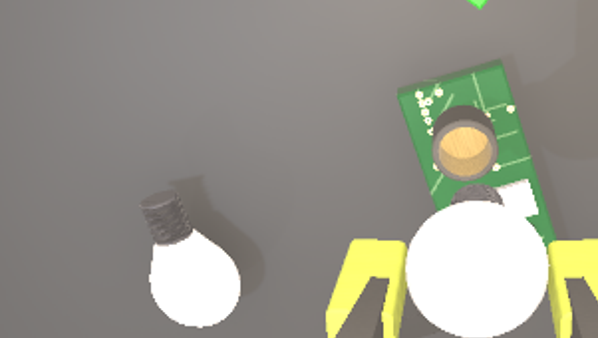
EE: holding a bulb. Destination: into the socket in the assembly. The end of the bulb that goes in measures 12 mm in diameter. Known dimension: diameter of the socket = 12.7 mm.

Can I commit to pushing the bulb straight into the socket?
Not yet. Swing the bulb's tail end 3 deg right, pivoting on its leading end. Move the bulb 1.3 mm left and 5.5 mm closer to the camera. Then push it straight in.
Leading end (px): (477, 206)
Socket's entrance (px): (465, 151)
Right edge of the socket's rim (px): (491, 149)
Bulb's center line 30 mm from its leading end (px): (477, 277)
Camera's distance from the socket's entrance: 17.3 cm
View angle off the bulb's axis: 26 deg
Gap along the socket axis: 20.0 mm
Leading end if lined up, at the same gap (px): (468, 184)
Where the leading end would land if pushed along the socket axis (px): (472, 172)
